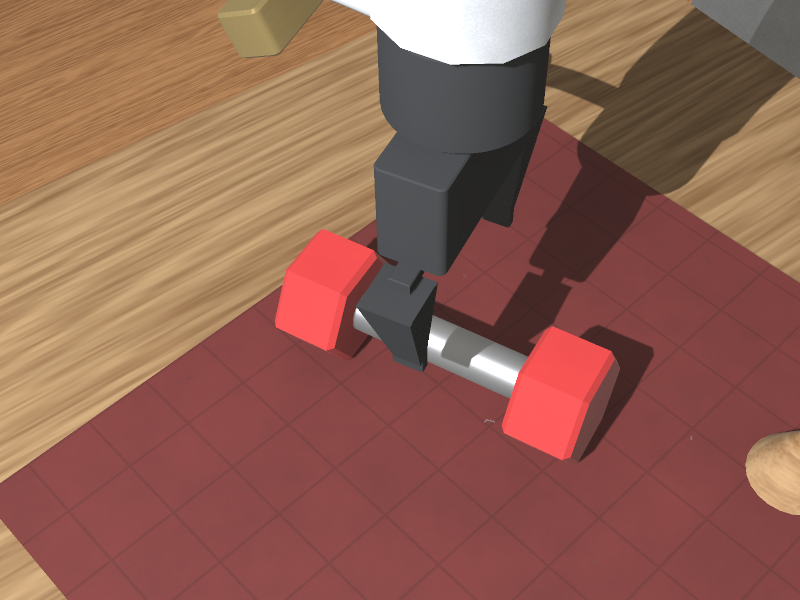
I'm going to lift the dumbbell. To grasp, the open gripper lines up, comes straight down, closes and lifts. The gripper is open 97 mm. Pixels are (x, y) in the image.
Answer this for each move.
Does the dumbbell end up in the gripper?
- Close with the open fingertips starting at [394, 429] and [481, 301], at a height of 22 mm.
Yes
